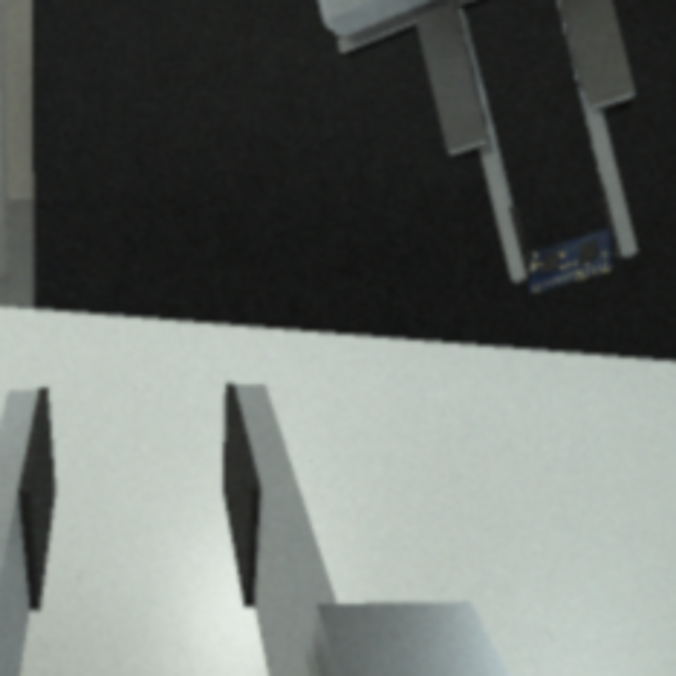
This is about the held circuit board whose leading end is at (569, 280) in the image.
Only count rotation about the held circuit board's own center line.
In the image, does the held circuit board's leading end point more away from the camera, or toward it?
toward

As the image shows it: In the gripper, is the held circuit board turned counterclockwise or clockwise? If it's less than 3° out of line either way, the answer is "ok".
counterclockwise
